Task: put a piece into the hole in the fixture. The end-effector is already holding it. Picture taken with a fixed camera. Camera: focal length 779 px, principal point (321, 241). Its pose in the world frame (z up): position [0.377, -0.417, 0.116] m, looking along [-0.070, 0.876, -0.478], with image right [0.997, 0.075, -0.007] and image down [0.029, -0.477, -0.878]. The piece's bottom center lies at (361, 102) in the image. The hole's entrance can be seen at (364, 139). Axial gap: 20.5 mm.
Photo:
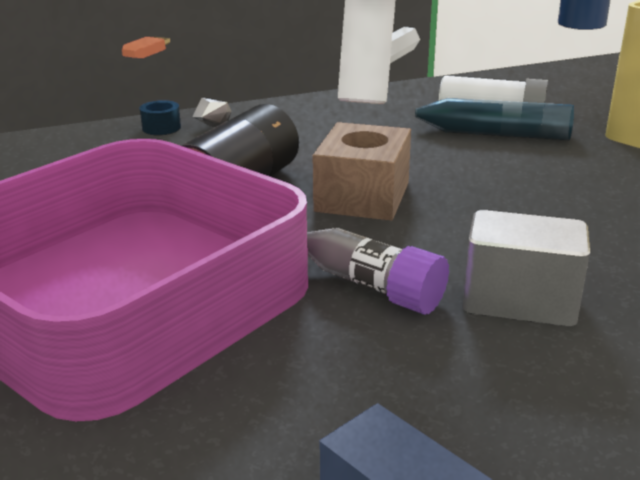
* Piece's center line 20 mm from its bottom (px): (365, 54)
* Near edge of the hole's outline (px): (364, 148)
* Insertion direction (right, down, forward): [0.01, 0.88, 0.48]
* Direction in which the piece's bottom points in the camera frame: [-0.08, 0.98, 0.16]
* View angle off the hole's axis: 69 deg
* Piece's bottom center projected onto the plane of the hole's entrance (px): (361, 147)
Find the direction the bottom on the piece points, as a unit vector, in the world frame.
[-0.06, -0.34, -0.94]
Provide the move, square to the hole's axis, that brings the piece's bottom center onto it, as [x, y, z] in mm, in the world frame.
[1.4, 9.3, 0.0]
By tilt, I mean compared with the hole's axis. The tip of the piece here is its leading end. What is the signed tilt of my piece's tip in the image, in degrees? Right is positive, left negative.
-4°
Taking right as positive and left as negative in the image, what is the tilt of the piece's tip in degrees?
-4°
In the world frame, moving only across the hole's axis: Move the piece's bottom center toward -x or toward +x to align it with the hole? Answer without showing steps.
+x
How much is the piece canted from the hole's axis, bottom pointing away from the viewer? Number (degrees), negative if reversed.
-20
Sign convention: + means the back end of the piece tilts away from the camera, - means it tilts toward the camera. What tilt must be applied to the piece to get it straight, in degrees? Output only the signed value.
-20
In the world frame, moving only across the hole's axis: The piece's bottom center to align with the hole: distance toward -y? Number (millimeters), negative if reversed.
-9
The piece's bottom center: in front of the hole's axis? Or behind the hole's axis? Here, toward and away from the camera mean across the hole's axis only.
In front
